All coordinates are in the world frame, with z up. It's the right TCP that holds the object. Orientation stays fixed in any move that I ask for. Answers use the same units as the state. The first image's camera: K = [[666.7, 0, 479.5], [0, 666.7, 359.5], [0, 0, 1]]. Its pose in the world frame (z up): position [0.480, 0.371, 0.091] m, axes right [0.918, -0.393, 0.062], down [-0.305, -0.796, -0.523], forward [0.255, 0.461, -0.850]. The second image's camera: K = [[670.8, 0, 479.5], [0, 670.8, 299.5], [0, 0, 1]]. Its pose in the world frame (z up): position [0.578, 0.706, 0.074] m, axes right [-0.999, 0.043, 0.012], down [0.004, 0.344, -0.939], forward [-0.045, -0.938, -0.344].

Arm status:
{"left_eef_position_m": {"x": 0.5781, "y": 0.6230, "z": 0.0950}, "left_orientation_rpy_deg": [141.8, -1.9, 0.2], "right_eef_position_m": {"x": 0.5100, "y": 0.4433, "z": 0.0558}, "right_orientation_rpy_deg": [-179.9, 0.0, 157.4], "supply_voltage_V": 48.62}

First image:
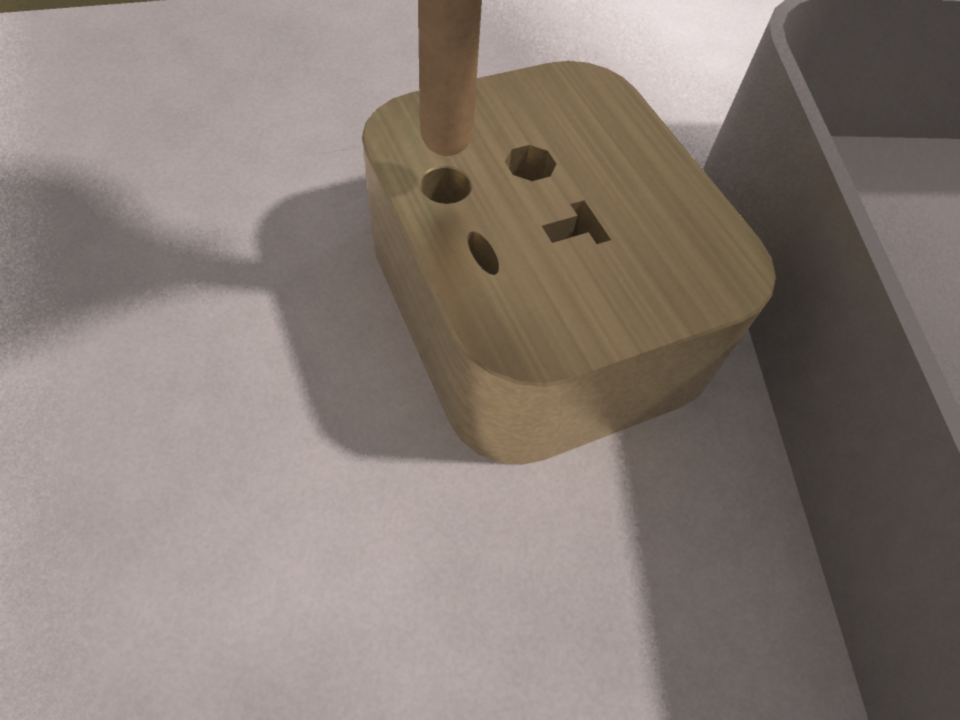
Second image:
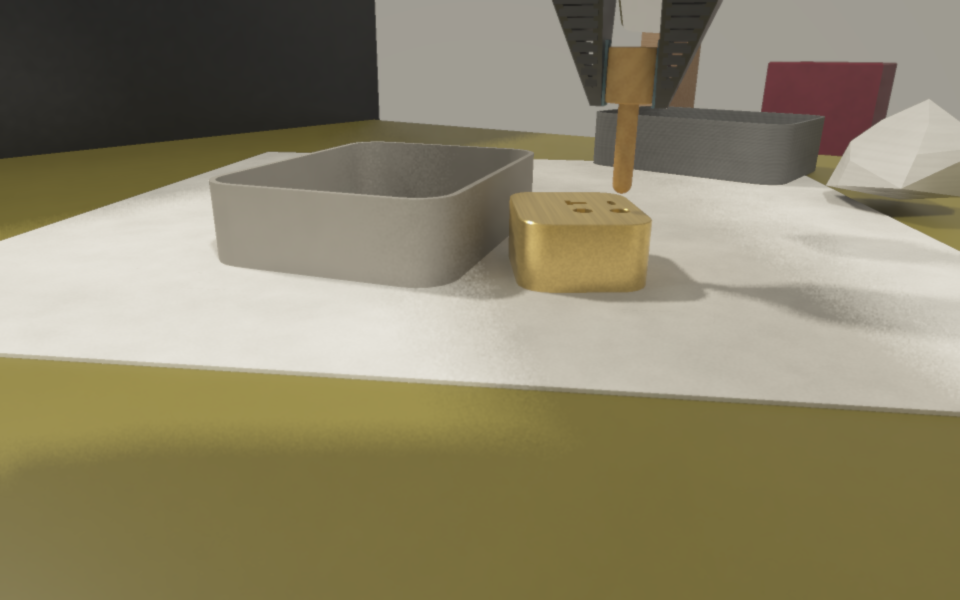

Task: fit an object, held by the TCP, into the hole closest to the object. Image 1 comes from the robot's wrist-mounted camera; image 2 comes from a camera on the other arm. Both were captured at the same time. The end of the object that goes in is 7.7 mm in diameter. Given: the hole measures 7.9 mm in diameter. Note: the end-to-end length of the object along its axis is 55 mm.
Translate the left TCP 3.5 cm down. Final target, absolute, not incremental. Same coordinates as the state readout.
{"x": 0.5781, "y": 0.6230, "z": 0.0600}
